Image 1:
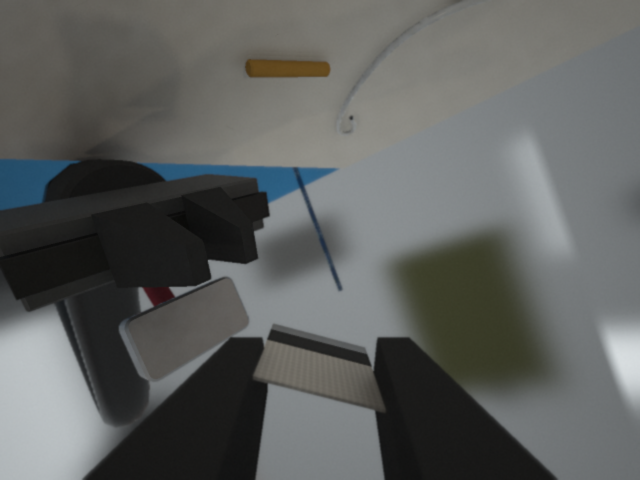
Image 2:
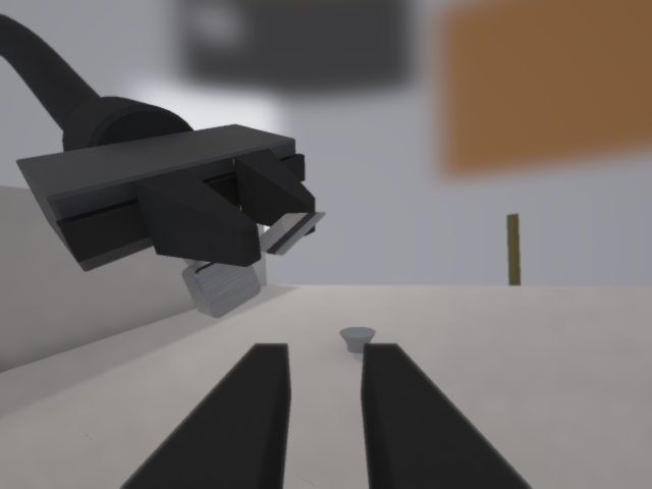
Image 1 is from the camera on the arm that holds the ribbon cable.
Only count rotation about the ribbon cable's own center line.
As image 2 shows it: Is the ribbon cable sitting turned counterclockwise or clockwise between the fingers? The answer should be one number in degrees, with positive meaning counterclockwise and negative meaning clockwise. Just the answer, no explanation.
15

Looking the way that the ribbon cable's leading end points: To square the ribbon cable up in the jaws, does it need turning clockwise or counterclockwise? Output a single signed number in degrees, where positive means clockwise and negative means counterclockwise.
-15

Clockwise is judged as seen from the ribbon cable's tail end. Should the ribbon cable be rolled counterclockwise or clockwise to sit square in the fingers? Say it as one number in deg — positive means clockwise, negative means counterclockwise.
-15
